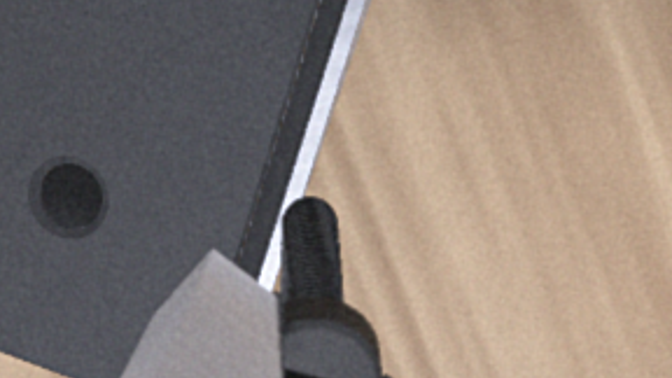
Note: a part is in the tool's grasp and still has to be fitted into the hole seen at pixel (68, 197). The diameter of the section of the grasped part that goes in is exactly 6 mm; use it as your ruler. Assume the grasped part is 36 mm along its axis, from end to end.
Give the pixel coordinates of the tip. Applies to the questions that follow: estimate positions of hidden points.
[309, 221]

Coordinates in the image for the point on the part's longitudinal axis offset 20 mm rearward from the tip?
[312, 304]

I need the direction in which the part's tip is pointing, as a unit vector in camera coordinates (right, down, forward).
[-0.01, -0.46, 0.89]

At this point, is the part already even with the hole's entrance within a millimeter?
No

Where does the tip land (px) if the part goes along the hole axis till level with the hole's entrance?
[325, 203]

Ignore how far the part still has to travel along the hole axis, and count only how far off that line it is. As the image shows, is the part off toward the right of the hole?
Yes

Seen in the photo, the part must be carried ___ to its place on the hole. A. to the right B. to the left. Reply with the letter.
B

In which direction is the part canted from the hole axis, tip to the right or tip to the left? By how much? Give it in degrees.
11° left

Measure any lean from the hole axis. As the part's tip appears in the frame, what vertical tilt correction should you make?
Tip tilted down

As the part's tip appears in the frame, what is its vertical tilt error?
Tip tilted up
